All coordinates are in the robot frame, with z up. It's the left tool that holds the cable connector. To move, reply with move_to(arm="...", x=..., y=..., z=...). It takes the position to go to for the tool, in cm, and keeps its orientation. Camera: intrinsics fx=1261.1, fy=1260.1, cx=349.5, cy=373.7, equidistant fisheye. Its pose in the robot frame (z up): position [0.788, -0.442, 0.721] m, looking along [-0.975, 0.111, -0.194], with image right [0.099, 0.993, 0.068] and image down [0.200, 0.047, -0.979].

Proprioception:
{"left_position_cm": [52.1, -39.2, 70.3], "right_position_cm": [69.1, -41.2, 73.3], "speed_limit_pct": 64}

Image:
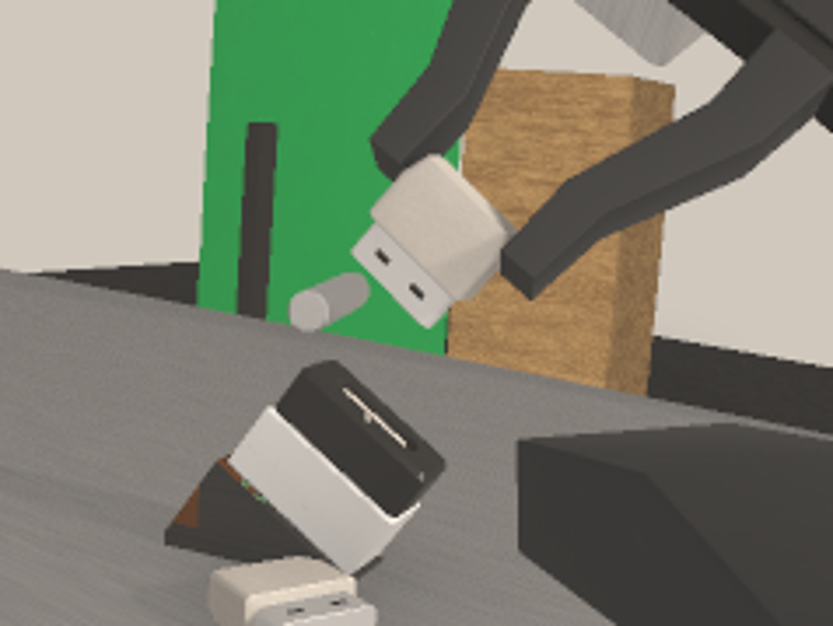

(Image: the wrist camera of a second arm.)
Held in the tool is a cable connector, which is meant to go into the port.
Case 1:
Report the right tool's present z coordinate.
73.3
